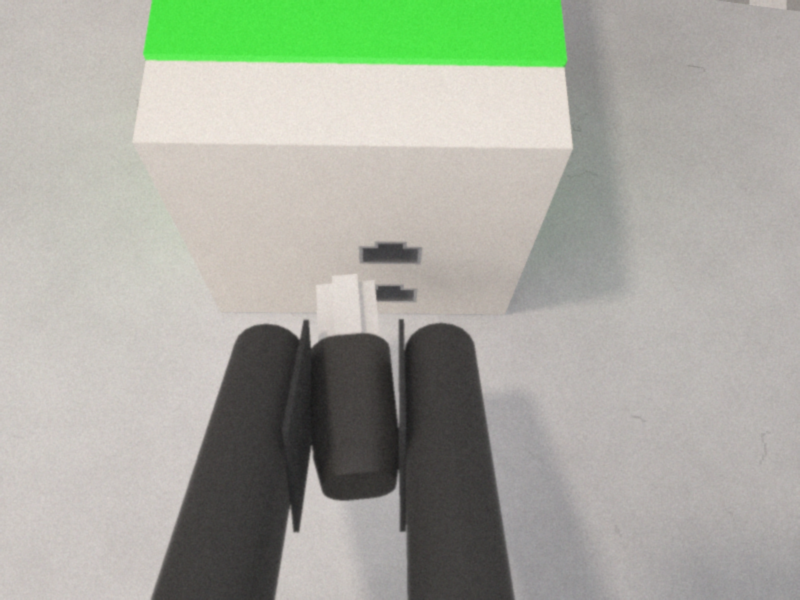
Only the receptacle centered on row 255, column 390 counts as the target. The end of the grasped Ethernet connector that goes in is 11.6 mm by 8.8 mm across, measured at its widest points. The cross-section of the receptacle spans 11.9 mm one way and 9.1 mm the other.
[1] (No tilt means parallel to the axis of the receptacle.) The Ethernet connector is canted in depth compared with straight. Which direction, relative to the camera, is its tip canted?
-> Away from the camera
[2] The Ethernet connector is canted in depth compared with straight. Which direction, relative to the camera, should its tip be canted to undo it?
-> Toward the camera
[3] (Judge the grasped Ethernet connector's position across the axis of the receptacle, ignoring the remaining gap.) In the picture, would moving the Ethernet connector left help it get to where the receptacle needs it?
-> No
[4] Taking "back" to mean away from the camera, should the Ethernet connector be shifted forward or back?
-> back
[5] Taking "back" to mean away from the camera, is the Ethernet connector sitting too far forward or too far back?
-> too far forward
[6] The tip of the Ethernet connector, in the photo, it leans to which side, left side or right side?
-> left
